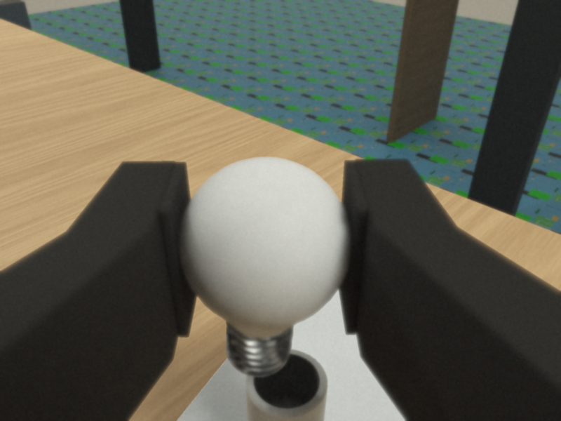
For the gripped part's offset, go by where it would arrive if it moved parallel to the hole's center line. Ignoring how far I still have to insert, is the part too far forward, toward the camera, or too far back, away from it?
It's too far back.
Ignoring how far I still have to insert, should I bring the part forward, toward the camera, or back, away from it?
I should bring it forward.
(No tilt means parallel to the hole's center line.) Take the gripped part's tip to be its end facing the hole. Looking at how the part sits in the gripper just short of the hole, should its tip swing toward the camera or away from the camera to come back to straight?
Its tip should swing 6° toward the camera.
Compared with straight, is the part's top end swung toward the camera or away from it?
The top end is swung toward the camera.
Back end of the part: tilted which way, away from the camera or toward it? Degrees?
Toward the camera, 6°
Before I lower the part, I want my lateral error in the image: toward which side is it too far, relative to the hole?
The left.
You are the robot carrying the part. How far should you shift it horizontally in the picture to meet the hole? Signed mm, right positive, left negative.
+5.3 mm
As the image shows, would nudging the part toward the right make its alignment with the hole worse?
No
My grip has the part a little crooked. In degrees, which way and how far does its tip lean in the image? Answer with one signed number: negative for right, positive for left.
3°
